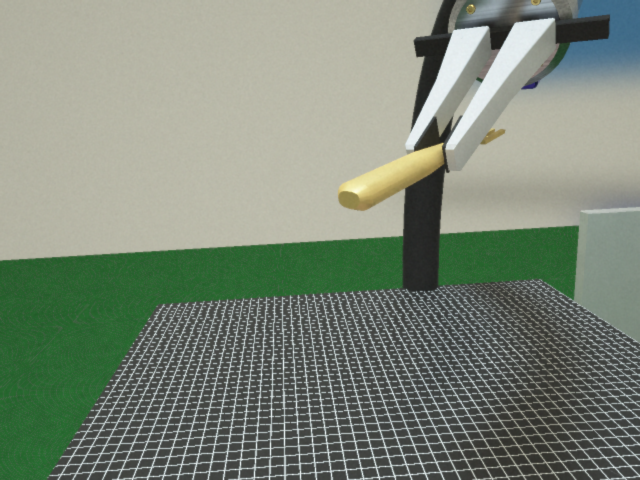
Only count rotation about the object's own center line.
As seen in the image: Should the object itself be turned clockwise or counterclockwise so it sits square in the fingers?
counterclockwise

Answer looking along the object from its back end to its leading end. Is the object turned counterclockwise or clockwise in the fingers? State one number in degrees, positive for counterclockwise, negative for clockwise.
5

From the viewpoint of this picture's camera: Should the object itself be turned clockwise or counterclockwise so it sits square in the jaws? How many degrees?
5° counterclockwise
